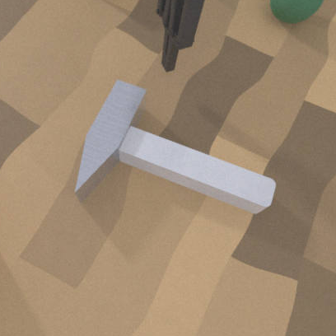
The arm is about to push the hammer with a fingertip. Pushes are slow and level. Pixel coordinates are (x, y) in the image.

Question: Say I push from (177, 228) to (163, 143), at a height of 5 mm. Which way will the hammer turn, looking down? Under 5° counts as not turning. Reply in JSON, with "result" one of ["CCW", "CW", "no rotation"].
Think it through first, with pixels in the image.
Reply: In the image, it goes mostly up.
The center of mass is at (117, 135). Projected to the push's height, it's at (118, 140).
The push's line passes right of the center of mass.
Pushing up, right of the center of mass, turns it counterclockwise.
Answer: {"result": "CCW"}
